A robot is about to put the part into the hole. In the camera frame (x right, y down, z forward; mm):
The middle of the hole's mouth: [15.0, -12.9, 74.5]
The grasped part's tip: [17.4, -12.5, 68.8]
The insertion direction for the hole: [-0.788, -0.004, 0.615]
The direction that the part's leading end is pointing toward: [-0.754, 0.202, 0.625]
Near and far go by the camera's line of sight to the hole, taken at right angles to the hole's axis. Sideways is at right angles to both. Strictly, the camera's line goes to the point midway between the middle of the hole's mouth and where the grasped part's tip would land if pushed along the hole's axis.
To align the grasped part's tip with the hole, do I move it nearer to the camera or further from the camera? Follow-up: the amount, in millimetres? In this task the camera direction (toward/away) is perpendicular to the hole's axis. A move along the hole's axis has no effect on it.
3.0 mm further

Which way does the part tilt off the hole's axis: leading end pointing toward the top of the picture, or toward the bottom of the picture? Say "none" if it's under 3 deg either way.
Down

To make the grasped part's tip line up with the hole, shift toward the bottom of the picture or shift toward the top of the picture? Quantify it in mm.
0.2 mm down
